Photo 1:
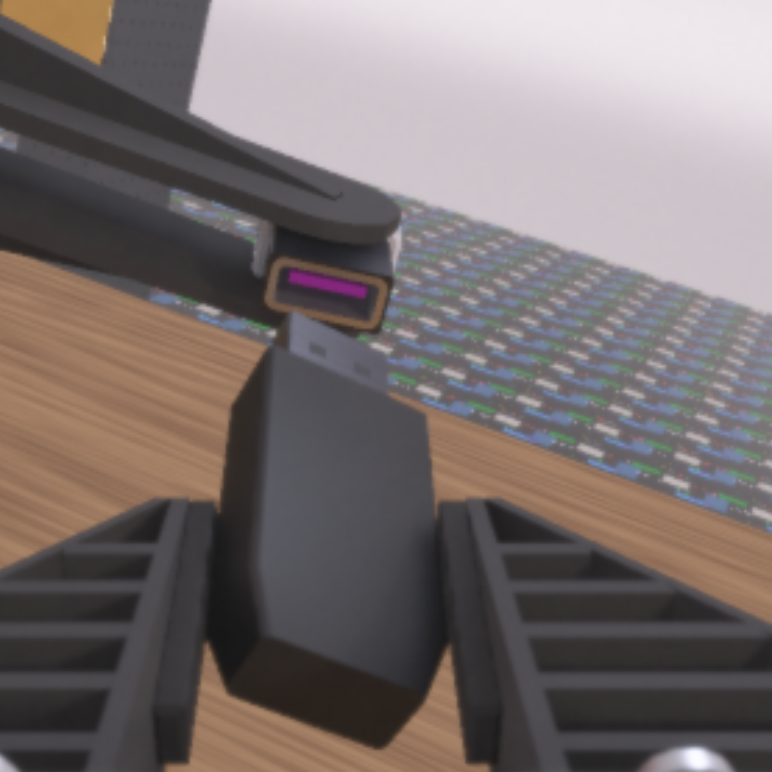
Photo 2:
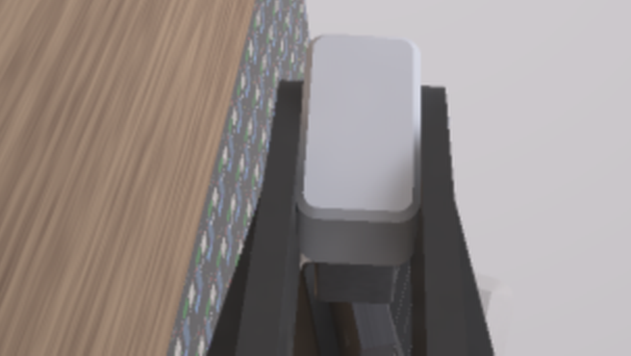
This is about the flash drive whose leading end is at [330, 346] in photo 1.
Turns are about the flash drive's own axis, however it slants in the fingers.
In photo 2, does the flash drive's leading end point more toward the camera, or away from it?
toward

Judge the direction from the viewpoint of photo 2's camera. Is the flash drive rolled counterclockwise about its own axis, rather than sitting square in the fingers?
yes
